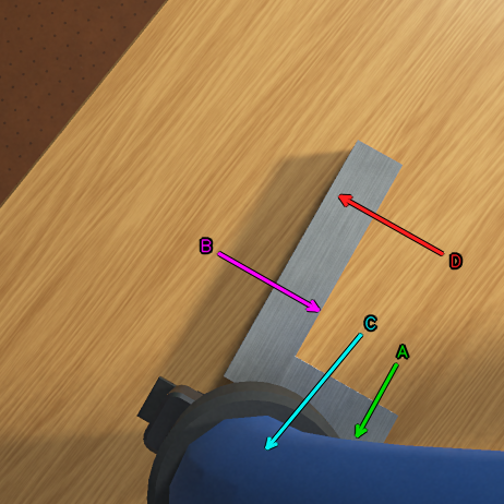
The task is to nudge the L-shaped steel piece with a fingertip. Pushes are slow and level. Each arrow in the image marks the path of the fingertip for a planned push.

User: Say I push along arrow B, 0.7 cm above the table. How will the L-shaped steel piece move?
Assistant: It slides along with almost no turn.
